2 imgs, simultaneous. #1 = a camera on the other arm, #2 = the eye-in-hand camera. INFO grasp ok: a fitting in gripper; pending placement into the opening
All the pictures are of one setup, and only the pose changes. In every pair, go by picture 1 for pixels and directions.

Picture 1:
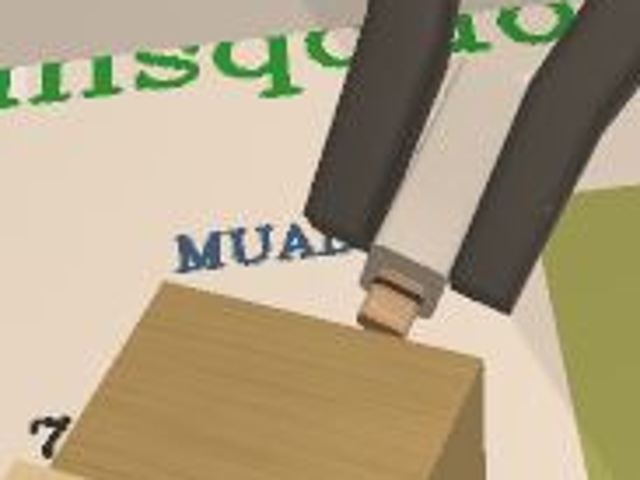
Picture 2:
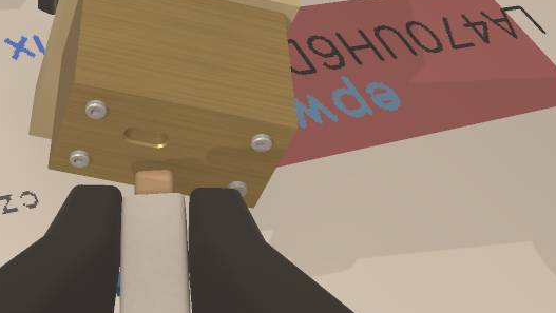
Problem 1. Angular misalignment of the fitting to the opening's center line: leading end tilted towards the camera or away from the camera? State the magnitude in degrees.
away, 0.6 degrees
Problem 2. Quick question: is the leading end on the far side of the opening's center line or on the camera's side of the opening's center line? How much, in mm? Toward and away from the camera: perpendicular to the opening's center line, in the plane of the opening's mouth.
0.0 mm
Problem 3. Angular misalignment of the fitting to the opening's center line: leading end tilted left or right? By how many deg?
right, 1.8 degrees
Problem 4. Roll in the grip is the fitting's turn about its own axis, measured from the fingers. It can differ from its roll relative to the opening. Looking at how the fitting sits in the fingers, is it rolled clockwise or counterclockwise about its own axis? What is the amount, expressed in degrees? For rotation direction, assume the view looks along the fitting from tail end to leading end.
counterclockwise, 4.7 degrees
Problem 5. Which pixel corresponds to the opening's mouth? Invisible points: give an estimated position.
[365, 387]
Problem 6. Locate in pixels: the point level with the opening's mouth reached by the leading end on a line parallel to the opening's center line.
[354, 381]

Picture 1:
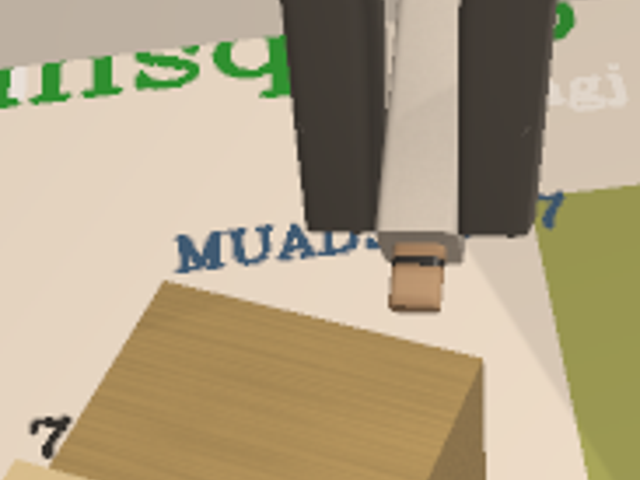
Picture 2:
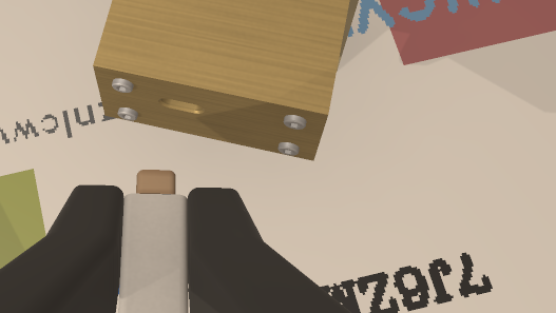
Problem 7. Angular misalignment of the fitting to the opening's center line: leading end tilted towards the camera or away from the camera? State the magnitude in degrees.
away, 16.5 degrees
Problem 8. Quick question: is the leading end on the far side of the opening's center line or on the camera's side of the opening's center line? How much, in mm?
camera's side, 0.9 mm
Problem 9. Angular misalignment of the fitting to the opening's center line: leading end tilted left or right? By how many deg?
right, 20.3 degrees
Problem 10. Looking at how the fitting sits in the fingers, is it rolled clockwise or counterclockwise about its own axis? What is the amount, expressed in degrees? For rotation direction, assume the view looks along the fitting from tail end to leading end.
0.0 degrees
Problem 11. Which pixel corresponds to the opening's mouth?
[365, 387]
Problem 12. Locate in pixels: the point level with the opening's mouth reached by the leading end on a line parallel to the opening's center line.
[375, 388]

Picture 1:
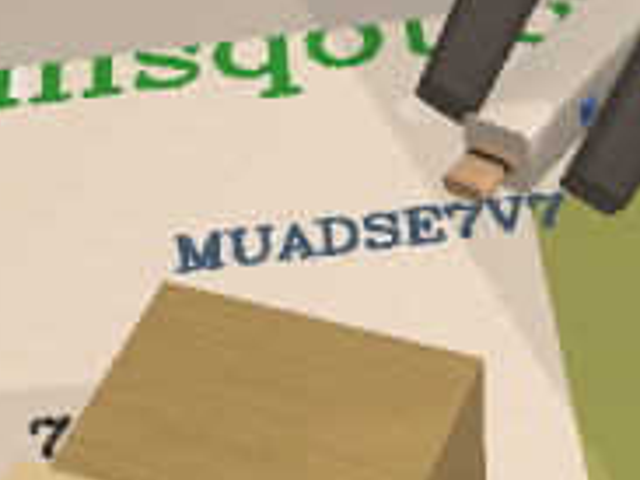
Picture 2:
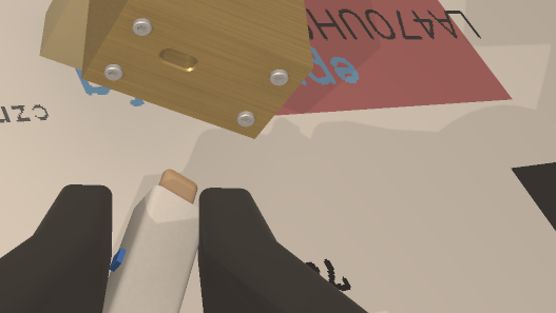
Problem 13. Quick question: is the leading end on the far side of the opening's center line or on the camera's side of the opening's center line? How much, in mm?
camera's side, 2.8 mm
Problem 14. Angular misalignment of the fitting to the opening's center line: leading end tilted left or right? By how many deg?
left, 13.5 degrees
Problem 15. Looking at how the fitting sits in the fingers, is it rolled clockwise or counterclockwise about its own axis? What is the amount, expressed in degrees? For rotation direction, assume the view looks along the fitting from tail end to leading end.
clockwise, 28.2 degrees
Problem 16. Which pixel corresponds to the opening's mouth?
[365, 387]
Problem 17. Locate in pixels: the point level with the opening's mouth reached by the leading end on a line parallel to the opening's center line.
[369, 375]

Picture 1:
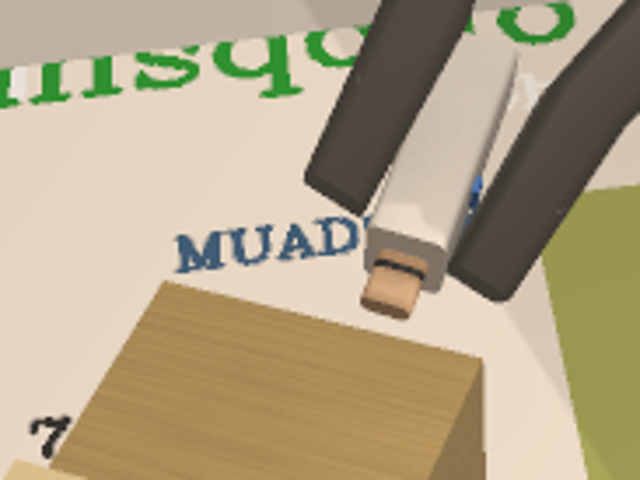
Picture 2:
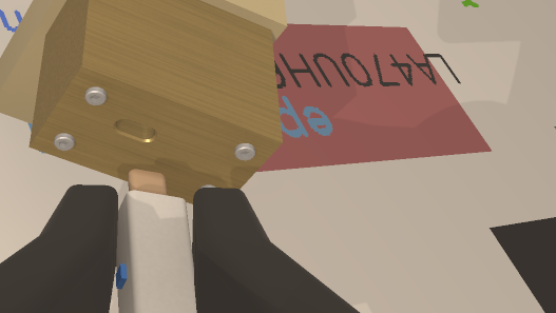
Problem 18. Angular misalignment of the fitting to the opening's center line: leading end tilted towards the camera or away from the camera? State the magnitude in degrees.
away, 2.2 degrees
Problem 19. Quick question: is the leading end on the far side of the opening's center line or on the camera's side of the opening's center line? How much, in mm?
camera's side, 1.0 mm
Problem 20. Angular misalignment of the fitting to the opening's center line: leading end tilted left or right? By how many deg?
right, 5.0 degrees
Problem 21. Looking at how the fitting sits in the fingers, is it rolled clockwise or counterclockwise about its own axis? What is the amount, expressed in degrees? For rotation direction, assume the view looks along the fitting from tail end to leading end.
clockwise, 17.8 degrees
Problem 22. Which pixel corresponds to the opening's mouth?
[365, 387]
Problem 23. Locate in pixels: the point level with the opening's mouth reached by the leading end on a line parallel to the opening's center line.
[351, 374]
